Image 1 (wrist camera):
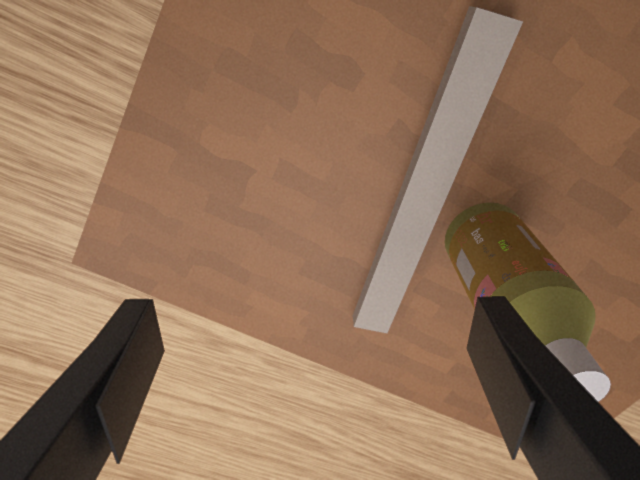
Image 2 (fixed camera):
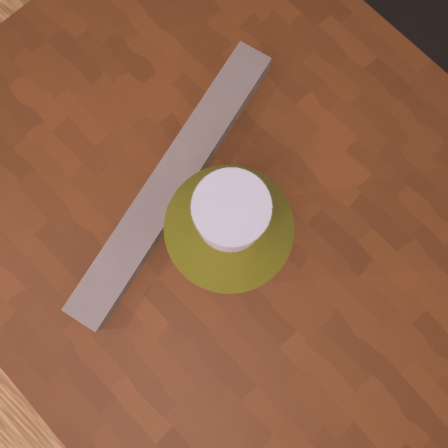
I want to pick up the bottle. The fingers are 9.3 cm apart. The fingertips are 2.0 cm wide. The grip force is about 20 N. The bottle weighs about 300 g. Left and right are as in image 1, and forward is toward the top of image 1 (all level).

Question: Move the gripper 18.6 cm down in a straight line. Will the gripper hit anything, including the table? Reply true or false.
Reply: false
